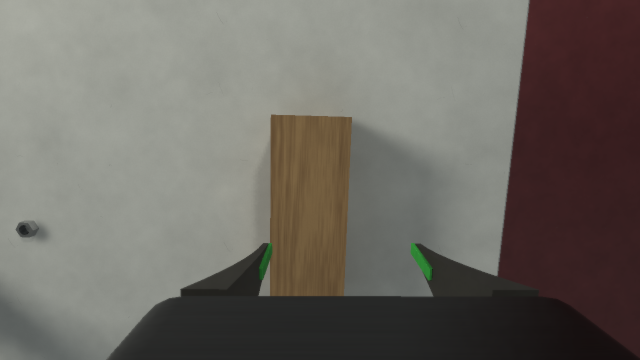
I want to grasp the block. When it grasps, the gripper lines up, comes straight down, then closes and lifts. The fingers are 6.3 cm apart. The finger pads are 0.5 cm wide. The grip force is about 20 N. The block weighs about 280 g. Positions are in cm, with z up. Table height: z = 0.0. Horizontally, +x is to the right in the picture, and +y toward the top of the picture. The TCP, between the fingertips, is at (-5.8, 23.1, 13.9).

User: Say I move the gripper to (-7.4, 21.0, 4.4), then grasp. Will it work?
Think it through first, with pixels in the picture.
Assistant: Open fingertips: (268, 227) and (354, 228)
Their height above the table: 4.4 cm
Way in: clear.
The fingers overlap it by 1.0 cm from their tips.
Width at the pads: 5.3 cm
Once gripped, the pads press on it head-on.
Weight: about 280 g
Center of mass: (309, 219), 0.2 cm horizontally from the middle of where it's gripped
The pads can hold that.
Answer: Yes.
